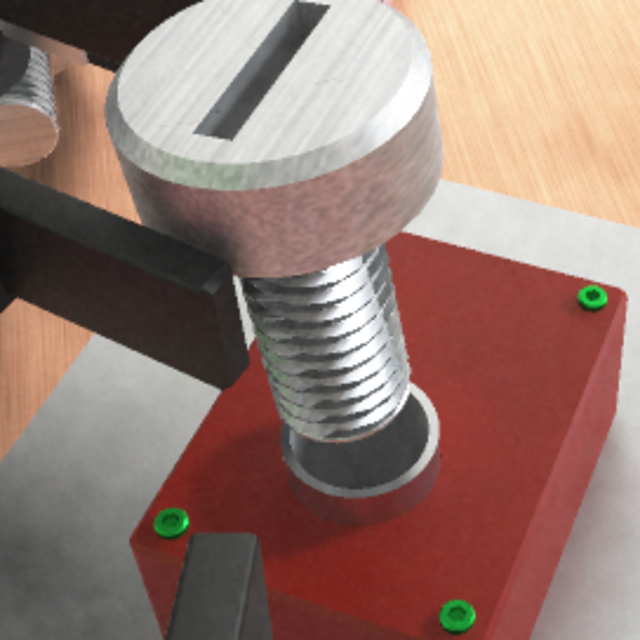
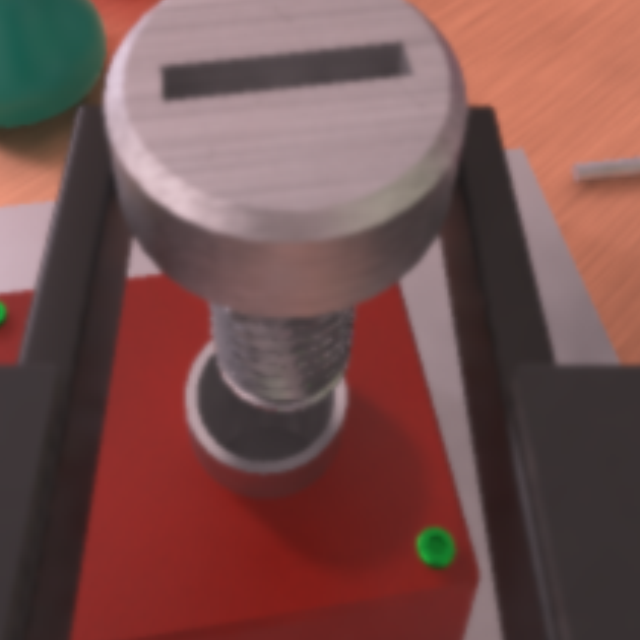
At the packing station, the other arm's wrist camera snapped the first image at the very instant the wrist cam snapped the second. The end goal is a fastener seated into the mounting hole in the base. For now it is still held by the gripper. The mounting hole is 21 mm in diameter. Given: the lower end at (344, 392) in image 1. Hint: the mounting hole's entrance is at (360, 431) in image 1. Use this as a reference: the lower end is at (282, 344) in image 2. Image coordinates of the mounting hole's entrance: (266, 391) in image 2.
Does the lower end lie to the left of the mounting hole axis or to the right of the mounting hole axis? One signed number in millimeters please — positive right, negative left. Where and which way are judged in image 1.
-2
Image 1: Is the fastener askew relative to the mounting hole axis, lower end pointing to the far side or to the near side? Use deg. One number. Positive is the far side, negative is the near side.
-2.6
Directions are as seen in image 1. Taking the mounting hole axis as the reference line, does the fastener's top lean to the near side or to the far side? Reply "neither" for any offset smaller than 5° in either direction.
neither
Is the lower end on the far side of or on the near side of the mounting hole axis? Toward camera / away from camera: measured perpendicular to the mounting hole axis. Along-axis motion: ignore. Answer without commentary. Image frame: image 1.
near side
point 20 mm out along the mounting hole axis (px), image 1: (349, 346)
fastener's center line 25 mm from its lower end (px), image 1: (314, 269)
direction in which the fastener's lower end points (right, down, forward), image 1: [0.08, 0.70, 0.71]
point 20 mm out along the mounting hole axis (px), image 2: (264, 312)
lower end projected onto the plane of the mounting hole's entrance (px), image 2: (282, 391)
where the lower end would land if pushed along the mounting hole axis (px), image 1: (350, 443)
